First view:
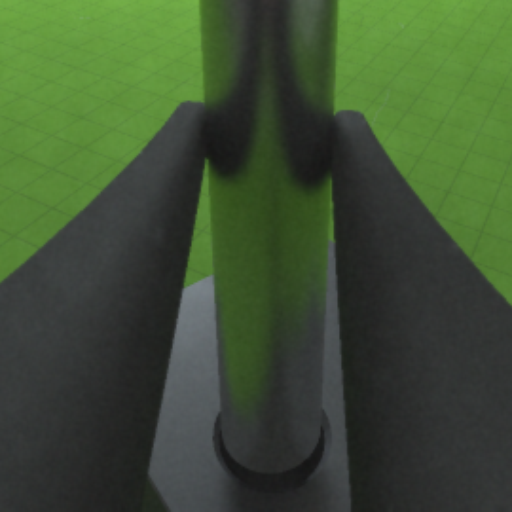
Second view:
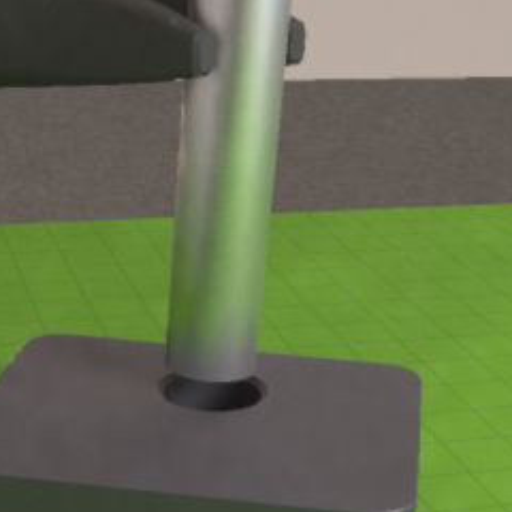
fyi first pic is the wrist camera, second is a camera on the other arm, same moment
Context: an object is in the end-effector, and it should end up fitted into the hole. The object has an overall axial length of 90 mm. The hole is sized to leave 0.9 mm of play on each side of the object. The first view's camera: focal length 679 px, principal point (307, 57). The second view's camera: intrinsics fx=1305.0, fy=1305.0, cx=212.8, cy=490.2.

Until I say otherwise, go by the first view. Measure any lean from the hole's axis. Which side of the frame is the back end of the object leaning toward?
Left
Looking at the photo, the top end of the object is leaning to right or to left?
left
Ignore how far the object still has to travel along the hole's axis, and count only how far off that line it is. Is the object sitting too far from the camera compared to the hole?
No
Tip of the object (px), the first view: (271, 424)
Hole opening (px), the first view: (272, 433)
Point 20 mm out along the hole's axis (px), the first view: (279, 356)
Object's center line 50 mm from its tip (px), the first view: (270, 199)
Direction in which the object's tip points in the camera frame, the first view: [-0.02, 0.90, 0.43]
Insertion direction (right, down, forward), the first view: [-0.08, 0.90, 0.43]
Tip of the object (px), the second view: (209, 365)
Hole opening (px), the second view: (212, 388)
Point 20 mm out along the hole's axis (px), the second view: (216, 292)
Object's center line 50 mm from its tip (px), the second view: (231, 105)
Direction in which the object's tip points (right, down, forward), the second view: [-0.08, 0.90, 0.43]
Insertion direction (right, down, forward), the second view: [-0.04, 0.88, 0.47]
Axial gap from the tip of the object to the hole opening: 4.4 mm
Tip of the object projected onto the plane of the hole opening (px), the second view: (209, 385)
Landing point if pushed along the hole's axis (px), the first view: (270, 440)
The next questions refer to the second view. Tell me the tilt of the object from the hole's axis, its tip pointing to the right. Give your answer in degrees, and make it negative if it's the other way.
-2.4
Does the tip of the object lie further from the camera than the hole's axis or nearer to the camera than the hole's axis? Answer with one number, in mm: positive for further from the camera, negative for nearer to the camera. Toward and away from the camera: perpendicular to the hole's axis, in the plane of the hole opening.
1.4
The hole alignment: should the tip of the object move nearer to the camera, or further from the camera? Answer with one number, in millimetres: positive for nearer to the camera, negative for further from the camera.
1.4
